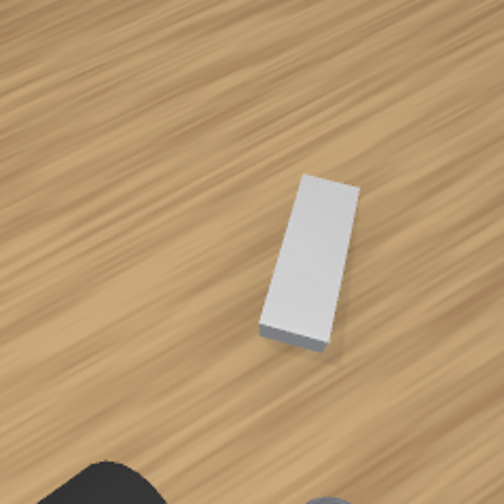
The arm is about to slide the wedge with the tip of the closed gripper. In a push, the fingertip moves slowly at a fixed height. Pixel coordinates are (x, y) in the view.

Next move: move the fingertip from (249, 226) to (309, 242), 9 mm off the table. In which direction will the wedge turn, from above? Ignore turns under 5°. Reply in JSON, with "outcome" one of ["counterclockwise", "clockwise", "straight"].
{"outcome": "clockwise"}
